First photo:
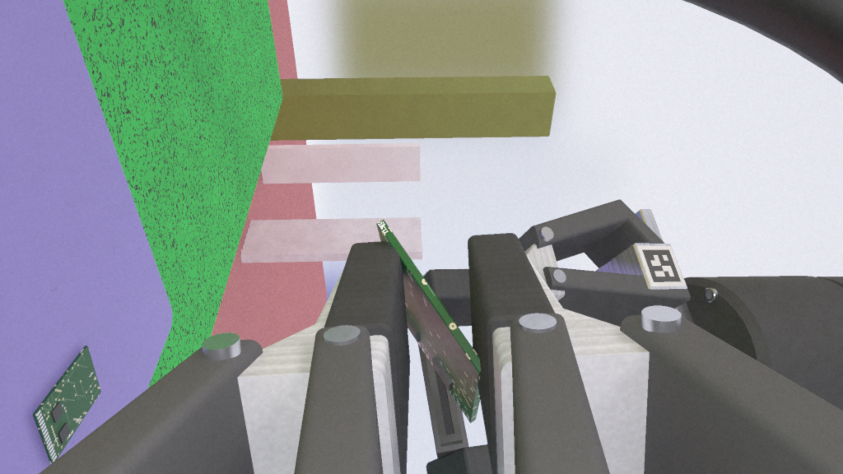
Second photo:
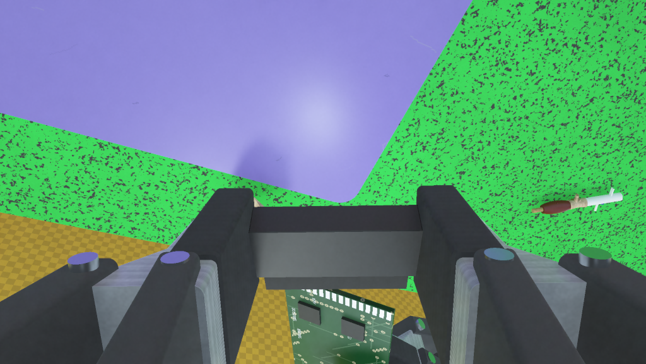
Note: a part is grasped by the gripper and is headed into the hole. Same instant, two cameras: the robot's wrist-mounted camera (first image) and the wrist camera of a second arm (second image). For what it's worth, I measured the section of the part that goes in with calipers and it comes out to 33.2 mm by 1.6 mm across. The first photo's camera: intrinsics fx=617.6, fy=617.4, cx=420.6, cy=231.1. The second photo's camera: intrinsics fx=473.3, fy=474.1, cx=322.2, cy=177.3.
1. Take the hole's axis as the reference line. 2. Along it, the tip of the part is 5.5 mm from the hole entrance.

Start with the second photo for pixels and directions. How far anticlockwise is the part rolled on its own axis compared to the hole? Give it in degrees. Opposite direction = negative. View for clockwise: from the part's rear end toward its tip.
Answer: 23
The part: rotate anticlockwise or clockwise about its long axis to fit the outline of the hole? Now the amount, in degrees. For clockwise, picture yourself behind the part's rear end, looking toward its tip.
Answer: clockwise, 23°
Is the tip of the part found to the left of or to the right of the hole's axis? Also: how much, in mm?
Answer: 0 mm
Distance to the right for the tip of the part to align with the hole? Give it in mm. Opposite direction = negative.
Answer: 0
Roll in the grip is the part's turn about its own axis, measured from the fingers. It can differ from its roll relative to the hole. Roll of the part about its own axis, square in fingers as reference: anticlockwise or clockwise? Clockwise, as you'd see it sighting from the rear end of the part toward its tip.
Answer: anticlockwise
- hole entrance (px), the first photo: (438, 368)
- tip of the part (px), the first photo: (436, 365)
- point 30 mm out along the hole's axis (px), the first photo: (435, 338)
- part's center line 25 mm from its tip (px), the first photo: (433, 339)
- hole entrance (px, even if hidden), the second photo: (336, 280)
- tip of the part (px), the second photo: (337, 291)
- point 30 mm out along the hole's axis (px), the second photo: (336, 340)
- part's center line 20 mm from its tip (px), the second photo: (337, 330)
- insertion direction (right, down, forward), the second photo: [-0.03, -0.76, -0.65]
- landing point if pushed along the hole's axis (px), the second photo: (337, 278)
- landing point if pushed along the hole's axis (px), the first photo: (436, 370)
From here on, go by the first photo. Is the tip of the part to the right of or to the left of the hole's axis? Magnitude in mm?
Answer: left, 1 mm
